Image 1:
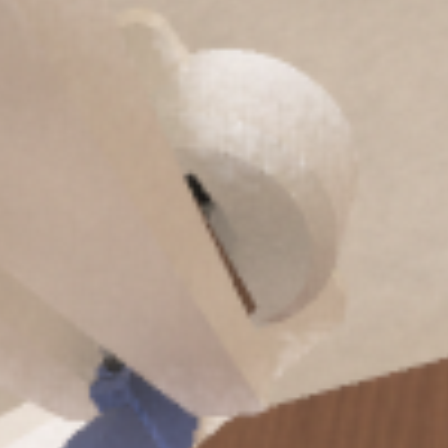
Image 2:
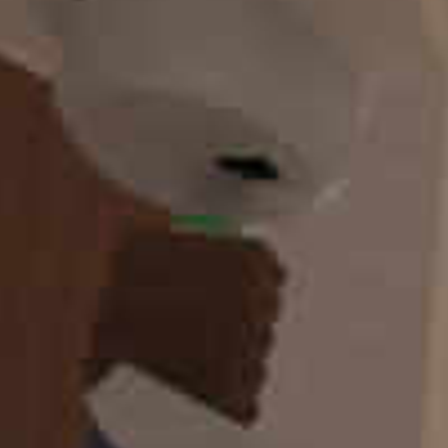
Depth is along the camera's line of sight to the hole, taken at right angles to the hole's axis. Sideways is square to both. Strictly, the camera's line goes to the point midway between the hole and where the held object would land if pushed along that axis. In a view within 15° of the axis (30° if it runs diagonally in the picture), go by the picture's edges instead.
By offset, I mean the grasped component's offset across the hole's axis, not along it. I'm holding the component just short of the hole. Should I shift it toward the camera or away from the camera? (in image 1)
I should shift it toward the camera.
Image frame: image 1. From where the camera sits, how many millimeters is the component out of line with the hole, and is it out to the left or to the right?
3.0 mm, to the right
